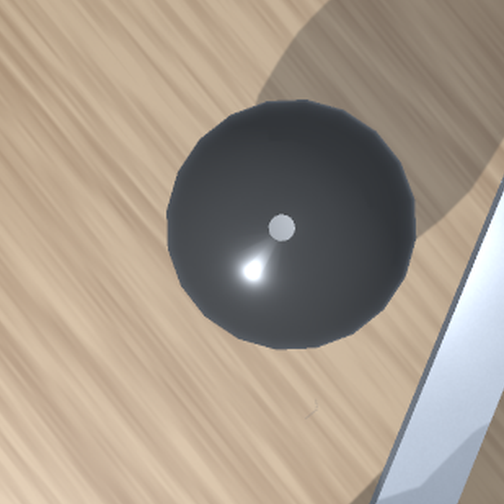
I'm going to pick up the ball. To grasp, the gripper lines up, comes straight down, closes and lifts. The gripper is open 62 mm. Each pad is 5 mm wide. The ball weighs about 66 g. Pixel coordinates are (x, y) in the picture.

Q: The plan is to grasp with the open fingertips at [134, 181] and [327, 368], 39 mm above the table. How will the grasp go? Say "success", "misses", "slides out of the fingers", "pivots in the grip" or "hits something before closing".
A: slides out of the fingers
